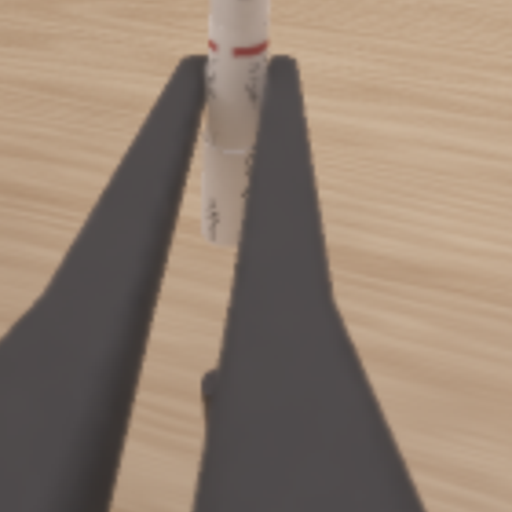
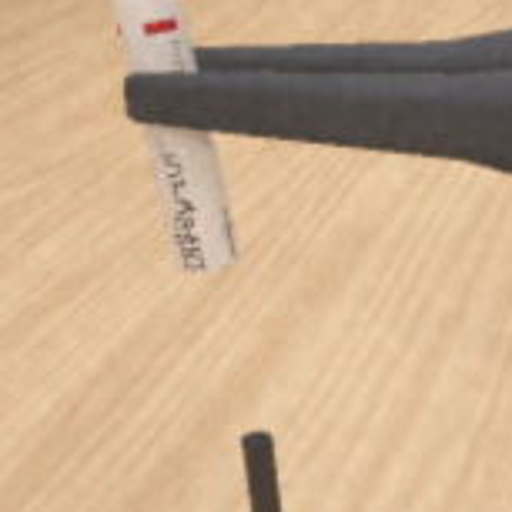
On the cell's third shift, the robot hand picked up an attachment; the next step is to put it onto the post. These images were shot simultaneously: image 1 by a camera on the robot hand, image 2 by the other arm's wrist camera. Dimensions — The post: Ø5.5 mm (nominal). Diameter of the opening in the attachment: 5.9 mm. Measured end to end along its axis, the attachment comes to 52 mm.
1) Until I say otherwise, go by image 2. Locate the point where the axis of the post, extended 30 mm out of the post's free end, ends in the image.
(235, 274)
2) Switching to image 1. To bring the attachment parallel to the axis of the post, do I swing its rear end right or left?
Left
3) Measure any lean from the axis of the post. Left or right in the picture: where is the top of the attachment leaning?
Right
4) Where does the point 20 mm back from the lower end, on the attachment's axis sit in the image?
(235, 123)
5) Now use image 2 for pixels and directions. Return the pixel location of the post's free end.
(256, 438)
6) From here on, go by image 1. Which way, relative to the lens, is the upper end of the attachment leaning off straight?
Away from the lens
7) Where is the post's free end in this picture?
(215, 381)
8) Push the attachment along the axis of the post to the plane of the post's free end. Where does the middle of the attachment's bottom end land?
(242, 359)
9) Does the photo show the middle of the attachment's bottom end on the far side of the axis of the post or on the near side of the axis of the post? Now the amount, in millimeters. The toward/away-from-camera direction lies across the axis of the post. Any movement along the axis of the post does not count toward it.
Far side, 3.3 mm
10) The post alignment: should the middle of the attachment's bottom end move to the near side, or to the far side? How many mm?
Near side, 3.3 mm
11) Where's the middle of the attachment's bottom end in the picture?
(231, 228)
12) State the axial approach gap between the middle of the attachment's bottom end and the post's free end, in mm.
30.4 mm
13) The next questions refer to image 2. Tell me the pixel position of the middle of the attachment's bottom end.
(208, 262)
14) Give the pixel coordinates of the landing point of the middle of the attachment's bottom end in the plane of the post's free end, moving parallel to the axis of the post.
(232, 428)
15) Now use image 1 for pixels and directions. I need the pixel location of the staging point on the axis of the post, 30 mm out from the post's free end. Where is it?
(202, 250)
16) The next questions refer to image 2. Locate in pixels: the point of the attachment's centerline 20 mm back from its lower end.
(177, 134)
